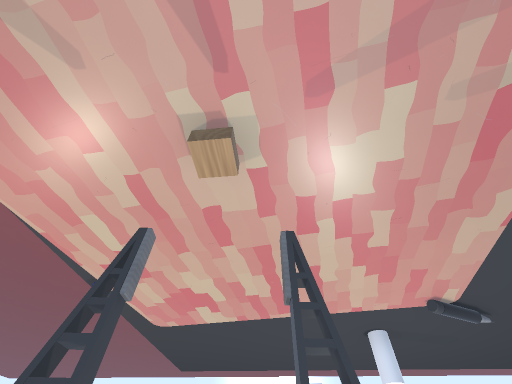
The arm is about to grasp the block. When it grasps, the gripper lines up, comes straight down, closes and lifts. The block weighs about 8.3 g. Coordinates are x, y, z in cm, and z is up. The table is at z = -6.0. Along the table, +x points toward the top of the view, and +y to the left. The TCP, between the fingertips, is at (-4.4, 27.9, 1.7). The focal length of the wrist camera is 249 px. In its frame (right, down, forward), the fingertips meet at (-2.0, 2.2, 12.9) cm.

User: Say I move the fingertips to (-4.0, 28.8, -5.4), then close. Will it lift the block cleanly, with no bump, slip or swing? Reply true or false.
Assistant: true

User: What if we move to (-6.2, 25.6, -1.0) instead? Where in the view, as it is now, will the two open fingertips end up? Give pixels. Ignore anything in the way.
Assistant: (212, 218) and (312, 220)

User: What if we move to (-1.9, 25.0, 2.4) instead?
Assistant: (200, 207) and (352, 211)

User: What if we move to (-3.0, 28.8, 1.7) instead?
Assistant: (128, 213) and (263, 216)
